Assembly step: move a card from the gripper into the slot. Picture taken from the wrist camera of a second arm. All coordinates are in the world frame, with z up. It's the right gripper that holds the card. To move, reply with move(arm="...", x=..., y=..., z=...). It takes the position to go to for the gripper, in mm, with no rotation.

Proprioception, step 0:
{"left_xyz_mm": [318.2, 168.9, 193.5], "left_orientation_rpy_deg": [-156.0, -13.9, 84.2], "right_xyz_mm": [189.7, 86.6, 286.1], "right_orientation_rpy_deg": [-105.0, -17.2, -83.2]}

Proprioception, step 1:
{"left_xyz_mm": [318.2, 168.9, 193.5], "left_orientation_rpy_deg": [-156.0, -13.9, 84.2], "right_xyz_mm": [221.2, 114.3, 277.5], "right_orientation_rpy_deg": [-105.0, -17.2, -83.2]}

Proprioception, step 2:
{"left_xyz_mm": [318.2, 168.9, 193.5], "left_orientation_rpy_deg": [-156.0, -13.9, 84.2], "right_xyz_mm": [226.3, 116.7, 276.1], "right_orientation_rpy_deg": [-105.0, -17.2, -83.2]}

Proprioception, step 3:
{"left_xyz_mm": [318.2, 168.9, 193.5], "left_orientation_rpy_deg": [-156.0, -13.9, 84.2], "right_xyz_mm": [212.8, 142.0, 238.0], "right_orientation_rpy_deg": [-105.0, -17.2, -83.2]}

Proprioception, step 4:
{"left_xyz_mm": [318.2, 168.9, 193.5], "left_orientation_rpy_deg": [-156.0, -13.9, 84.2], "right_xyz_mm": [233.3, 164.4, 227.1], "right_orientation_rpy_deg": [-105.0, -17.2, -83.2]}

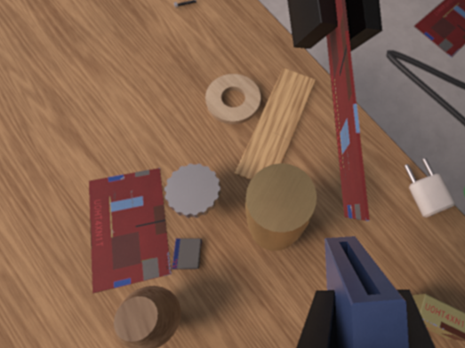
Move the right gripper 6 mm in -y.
move(arm="right", x=233.3, y=158.4, z=227.1)
